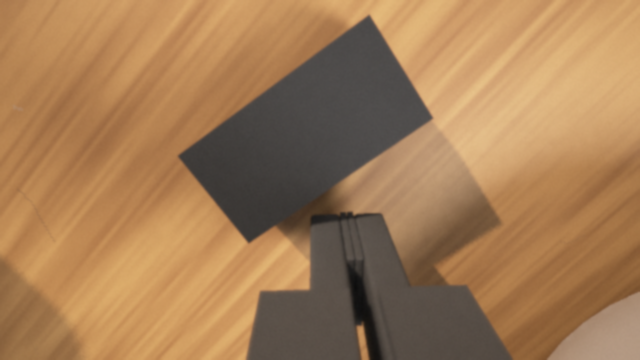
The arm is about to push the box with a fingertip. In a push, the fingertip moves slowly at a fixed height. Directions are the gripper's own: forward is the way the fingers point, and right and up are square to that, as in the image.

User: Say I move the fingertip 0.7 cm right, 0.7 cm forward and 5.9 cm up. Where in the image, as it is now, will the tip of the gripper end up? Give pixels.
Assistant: (367, 66)

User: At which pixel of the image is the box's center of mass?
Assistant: (305, 131)

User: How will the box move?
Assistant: It slides, and turns counterclockwise by about 35° (seen from above).

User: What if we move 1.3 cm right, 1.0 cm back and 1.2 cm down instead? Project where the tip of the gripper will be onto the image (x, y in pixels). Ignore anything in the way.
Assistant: (386, 284)
